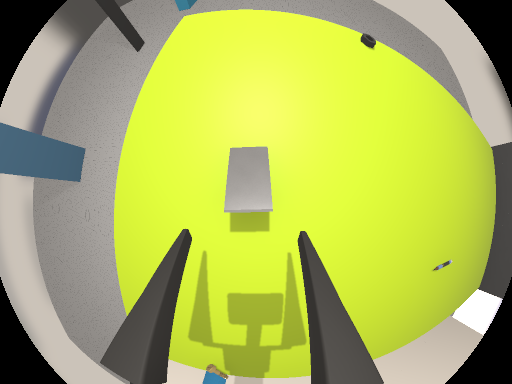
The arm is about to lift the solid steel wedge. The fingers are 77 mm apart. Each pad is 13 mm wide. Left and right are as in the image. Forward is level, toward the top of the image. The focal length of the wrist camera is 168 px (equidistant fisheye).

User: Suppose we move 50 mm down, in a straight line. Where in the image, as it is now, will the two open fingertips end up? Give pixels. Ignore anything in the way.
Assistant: (209, 223) and (286, 224)

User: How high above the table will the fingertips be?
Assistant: -3 mm

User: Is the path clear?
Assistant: No.
